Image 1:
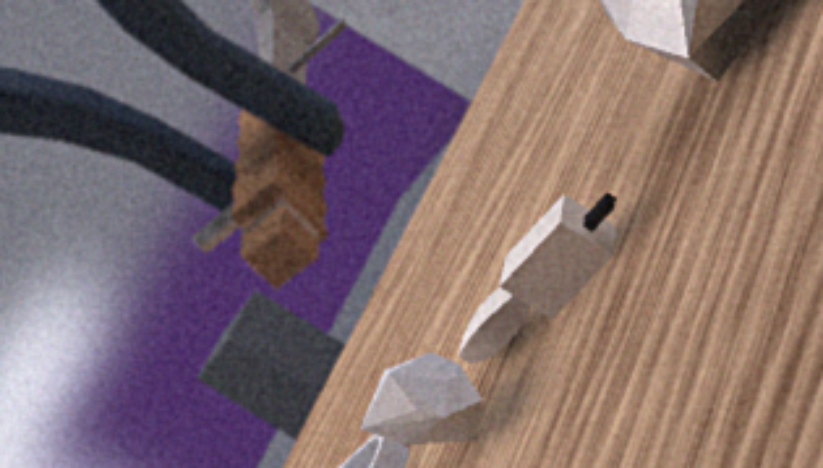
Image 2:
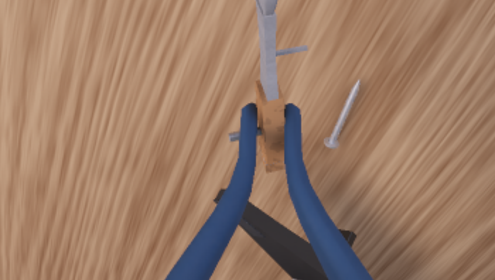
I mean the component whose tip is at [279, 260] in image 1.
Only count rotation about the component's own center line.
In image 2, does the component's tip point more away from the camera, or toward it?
away

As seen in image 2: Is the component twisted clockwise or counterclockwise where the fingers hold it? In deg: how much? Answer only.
counterclockwise, 15 degrees
